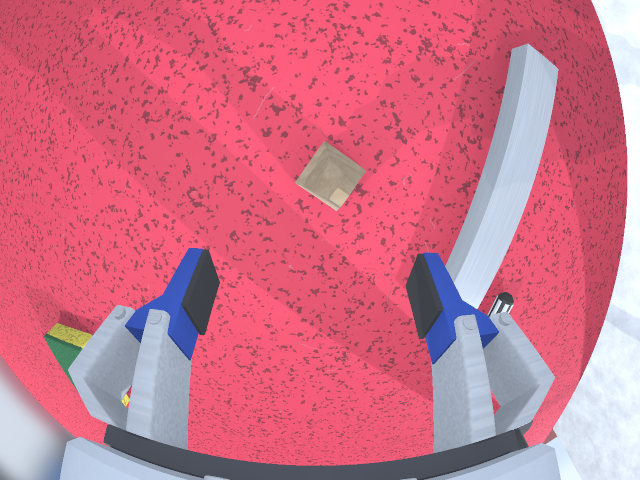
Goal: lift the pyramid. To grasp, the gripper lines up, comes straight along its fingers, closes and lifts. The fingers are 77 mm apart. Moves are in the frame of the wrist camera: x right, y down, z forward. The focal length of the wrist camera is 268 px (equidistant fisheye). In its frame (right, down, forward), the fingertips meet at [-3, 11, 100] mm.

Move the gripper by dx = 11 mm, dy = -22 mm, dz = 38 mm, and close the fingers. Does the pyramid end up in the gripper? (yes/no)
no

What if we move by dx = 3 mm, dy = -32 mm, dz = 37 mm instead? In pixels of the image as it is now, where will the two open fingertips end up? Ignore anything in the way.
[246, 198] and [392, 202]

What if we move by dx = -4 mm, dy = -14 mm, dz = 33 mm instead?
[231, 233] and [382, 236]

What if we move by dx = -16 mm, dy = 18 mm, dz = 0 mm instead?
[183, 307] and [371, 315]

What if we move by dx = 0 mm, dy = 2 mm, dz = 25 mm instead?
[234, 265] and [394, 268]
